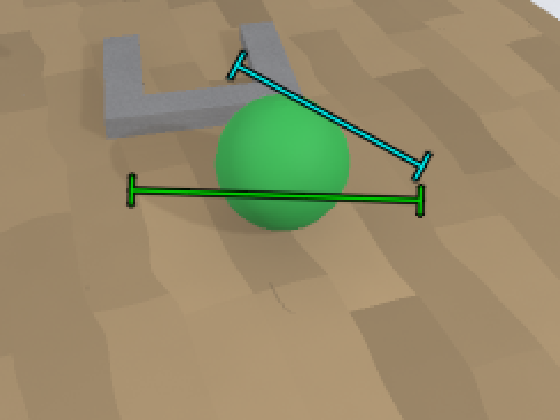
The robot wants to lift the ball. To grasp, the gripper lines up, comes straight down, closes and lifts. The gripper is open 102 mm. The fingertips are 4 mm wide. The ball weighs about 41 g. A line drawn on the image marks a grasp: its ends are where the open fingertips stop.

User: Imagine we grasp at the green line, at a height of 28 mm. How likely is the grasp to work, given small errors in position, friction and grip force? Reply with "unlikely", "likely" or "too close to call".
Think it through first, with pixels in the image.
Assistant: Open fingertips: [131, 190] and [420, 200]
Way in: clear.
The fingers overlap it by 9 mm from their tips.
They only catch its edge, so the first finger pushes it aside.
Answer: unlikely
